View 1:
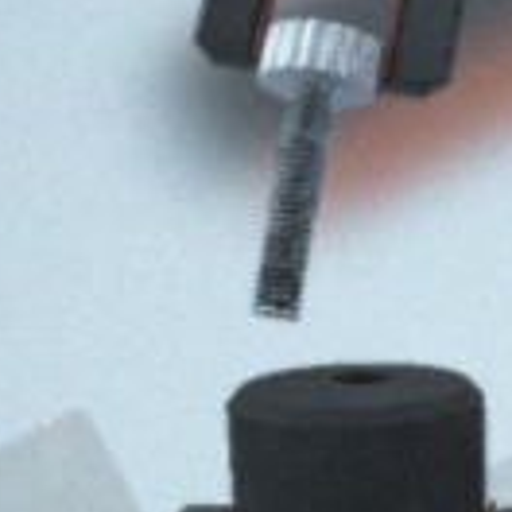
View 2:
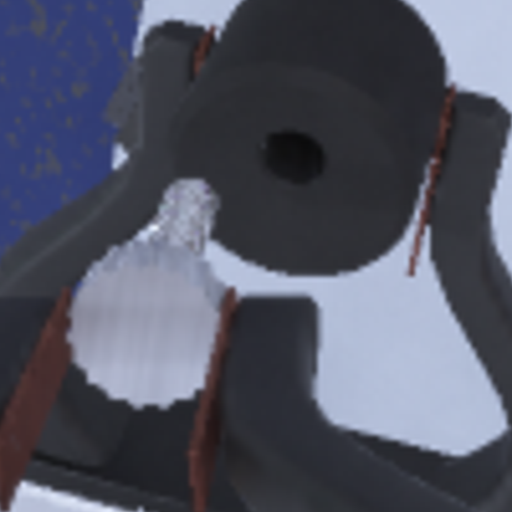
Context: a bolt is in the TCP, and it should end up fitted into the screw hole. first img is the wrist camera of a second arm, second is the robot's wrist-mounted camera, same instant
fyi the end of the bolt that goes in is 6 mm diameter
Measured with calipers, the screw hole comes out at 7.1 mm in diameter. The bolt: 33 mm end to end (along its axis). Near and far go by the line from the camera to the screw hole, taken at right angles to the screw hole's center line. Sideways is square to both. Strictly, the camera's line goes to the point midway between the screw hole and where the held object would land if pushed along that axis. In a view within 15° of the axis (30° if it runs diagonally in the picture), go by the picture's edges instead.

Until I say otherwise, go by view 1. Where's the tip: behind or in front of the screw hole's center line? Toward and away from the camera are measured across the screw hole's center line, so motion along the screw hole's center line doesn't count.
In front

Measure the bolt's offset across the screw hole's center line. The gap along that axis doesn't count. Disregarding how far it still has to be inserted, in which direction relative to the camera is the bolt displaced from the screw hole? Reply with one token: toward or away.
toward

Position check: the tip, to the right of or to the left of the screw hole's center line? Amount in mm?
Left, 9.8 mm

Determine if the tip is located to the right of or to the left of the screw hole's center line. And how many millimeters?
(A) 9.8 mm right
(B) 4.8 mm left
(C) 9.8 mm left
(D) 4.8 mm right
C

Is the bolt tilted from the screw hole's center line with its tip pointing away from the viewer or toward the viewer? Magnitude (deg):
Toward, 15°

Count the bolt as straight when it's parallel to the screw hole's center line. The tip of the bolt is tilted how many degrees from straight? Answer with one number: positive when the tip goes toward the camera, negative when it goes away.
+15°

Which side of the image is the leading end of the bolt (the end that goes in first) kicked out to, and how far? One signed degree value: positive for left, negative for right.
11°

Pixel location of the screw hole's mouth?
[362, 376]

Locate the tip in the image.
[274, 316]

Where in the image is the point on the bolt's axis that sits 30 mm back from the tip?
[319, 68]

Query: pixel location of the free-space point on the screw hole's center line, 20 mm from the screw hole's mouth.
[358, 204]

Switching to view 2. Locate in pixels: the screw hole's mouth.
[293, 160]

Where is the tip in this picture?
[190, 202]

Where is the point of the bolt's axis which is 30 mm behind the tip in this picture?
[150, 321]

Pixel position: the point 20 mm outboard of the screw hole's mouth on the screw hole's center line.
[246, 271]

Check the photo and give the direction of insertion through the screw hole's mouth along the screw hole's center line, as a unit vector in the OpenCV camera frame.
[0.17, -0.58, 0.79]

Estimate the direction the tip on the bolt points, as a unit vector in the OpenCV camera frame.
[-0.01, -0.36, 0.93]

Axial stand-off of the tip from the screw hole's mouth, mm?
7.6 mm

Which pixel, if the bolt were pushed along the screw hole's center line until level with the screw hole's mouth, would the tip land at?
[210, 163]

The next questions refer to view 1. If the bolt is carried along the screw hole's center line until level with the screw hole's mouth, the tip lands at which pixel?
[277, 382]

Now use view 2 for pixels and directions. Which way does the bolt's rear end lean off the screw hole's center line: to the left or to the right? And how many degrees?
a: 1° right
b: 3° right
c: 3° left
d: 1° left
b

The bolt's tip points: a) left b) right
a
